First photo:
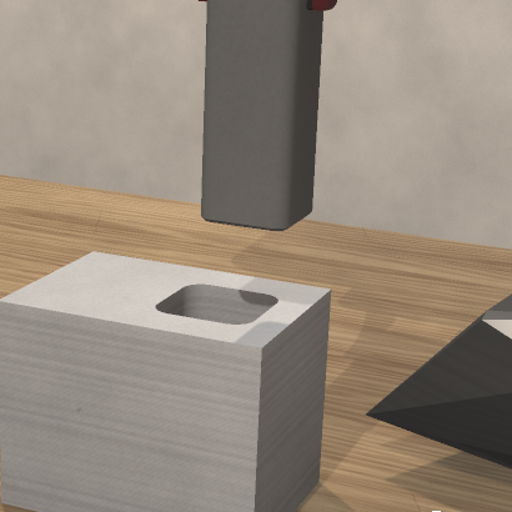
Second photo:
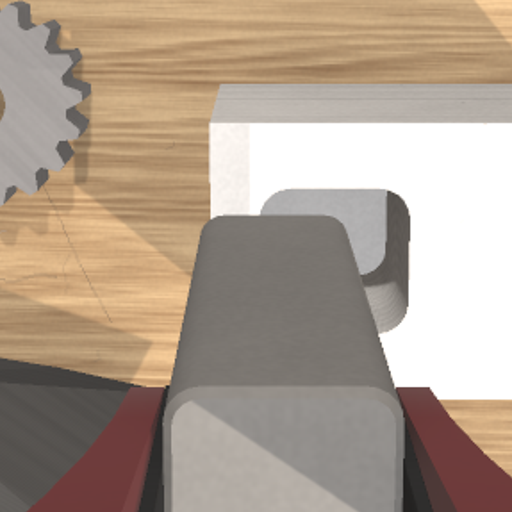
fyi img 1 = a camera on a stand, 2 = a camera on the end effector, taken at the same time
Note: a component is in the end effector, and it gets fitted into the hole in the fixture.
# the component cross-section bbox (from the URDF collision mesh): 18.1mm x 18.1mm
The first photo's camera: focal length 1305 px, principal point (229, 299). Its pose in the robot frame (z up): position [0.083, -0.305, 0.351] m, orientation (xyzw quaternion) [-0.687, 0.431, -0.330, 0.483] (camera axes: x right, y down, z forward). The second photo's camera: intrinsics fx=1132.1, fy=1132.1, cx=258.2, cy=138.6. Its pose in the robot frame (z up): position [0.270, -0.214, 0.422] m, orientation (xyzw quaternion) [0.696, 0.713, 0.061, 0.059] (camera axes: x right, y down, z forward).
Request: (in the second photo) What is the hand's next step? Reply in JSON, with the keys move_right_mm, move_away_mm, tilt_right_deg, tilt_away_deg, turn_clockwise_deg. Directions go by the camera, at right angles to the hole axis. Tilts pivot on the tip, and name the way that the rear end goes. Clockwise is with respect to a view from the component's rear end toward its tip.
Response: {"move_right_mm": 8.4, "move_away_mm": 4.1, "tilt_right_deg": 0, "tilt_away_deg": 0, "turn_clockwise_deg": 0}
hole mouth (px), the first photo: (217, 303)
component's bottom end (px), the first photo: (257, 216)
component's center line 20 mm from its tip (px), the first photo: (261, 115)
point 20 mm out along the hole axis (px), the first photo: (220, 208)
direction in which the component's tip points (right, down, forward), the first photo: [-0.03, 0.95, 0.32]
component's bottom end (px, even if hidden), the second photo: (273, 285)
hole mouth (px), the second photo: (334, 262)
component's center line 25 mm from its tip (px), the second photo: (276, 356)
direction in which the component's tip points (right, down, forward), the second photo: [0.00, -0.17, 0.99]
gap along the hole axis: 2.0 cm
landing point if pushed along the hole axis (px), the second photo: (271, 242)
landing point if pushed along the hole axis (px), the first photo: (252, 314)
